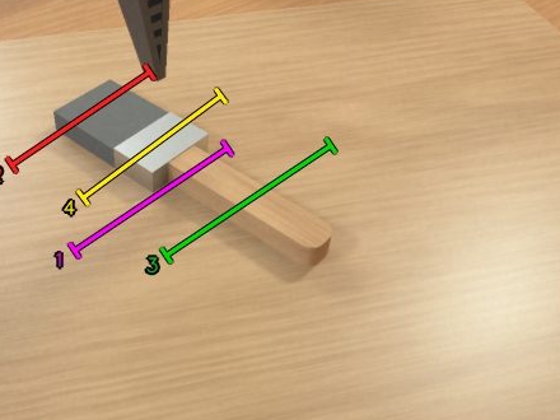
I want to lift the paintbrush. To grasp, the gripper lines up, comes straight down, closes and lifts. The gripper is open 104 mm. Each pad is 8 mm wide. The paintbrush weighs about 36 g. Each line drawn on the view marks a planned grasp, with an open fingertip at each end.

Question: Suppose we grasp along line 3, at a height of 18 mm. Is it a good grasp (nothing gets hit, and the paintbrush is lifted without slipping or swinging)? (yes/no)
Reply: no
